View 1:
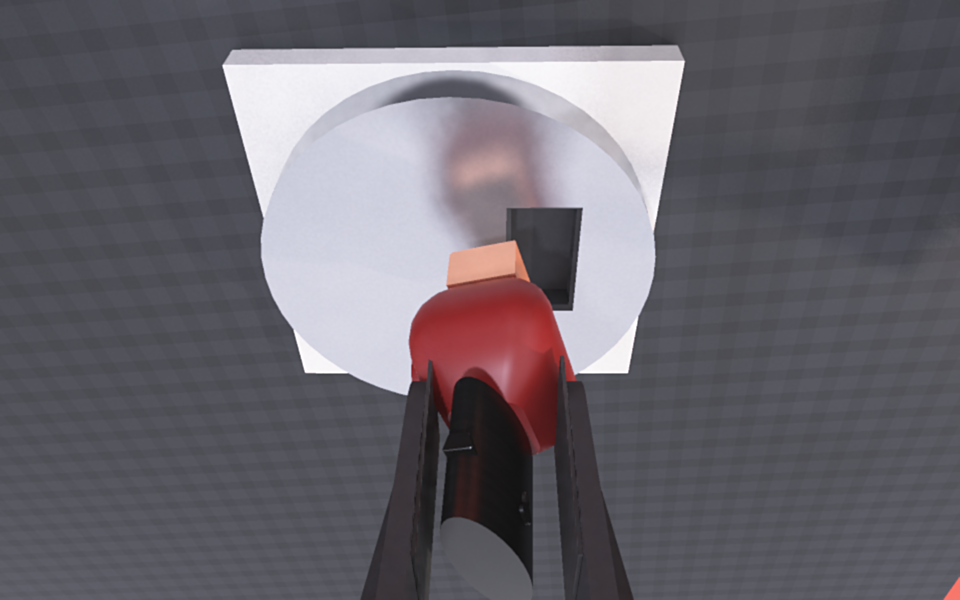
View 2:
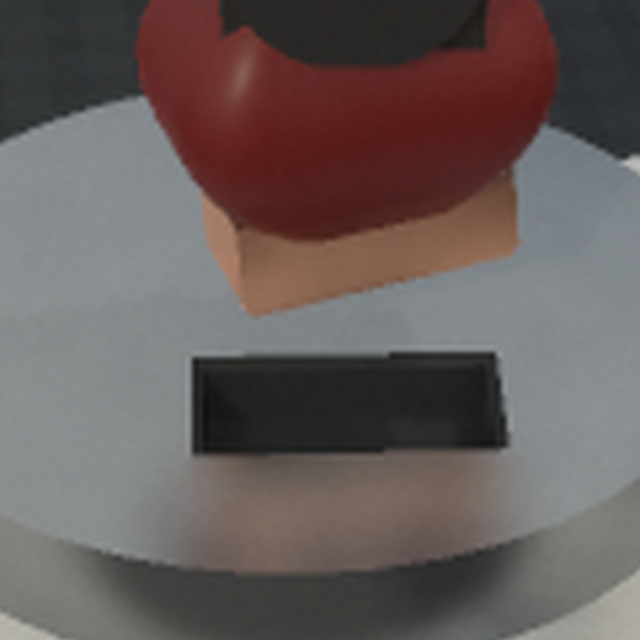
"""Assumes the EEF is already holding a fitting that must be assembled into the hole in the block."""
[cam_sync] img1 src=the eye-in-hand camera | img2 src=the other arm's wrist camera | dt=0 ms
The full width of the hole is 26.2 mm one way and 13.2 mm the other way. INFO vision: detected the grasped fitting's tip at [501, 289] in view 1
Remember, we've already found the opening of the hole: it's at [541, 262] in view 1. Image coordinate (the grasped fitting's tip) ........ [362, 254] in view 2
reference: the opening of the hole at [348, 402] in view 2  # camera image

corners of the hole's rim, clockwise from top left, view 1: [511, 211], [577, 211], [568, 307], [509, 307]
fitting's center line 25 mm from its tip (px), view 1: [496, 392]
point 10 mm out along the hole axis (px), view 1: [544, 294]
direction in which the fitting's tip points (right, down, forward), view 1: [0.05, -0.74, 0.67]
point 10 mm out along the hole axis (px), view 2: [350, 310]
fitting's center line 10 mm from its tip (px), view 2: [354, 159]
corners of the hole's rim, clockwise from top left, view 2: [203, 362], [486, 357], [498, 442], [202, 449]
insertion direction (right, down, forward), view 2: [-0.06, 0.87, 0.49]
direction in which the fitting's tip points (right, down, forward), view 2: [0.03, 0.88, 0.47]
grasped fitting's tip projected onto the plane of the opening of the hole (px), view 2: [360, 347]
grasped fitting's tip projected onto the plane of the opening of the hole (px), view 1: [501, 257]
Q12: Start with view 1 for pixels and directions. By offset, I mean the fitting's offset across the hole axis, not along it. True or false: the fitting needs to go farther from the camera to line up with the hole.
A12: True
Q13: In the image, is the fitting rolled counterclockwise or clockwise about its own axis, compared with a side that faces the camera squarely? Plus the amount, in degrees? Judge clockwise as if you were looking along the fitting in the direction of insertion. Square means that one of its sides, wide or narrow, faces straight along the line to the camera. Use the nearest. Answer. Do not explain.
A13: 17 degrees counterclockwise
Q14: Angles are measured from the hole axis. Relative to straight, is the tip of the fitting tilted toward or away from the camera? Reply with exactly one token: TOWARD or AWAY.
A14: TOWARD
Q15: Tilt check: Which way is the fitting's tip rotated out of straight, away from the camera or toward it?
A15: The tip is rotated 5° toward the camera.
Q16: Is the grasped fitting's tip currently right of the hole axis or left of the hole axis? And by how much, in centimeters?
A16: 0.85 cm left
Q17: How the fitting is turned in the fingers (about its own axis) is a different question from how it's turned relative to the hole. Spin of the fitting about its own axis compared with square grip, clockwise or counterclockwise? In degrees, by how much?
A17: 16 degrees counterclockwise
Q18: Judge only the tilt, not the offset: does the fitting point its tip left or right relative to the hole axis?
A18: right
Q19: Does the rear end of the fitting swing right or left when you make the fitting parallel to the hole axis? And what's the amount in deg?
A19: 2 degrees right
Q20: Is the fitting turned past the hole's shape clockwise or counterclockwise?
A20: counterclockwise
